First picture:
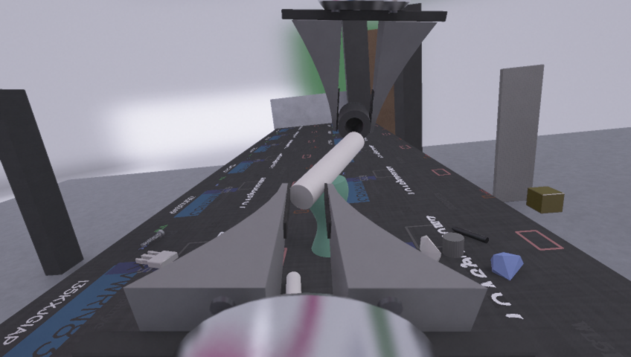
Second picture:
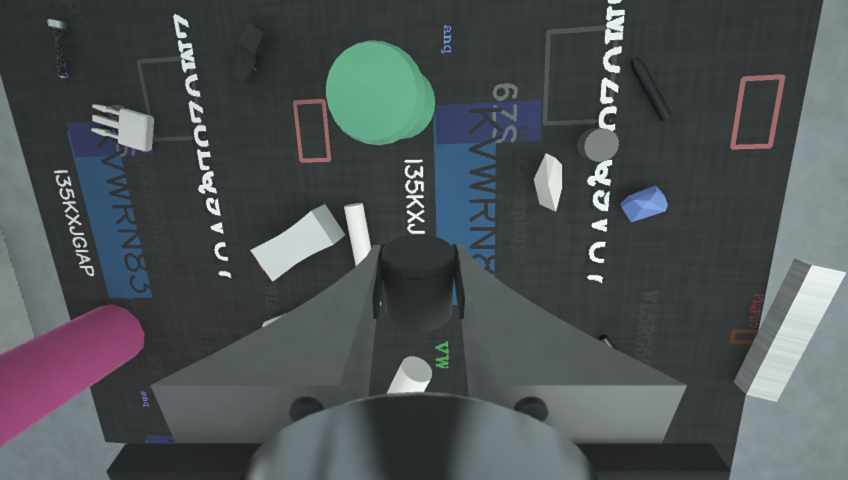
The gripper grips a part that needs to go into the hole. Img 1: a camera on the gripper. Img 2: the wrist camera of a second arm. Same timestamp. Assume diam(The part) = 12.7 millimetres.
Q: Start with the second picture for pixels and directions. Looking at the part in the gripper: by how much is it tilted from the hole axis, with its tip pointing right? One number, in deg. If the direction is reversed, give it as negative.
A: 21

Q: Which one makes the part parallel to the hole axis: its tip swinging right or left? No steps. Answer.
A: left

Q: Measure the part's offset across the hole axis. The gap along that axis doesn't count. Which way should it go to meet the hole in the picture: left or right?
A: Right
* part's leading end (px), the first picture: (354, 141)
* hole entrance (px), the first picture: (354, 126)
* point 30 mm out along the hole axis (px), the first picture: (355, 142)
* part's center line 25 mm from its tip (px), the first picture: (340, 156)
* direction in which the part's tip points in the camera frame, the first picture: [0.44, -0.44, 0.78]
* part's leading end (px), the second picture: (417, 369)
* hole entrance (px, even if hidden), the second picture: (418, 309)
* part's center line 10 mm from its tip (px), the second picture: (408, 386)
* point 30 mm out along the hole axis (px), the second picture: (418, 372)
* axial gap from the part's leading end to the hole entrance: 2.87 cm
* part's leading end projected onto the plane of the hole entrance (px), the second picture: (416, 309)
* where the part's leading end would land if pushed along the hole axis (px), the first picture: (353, 126)
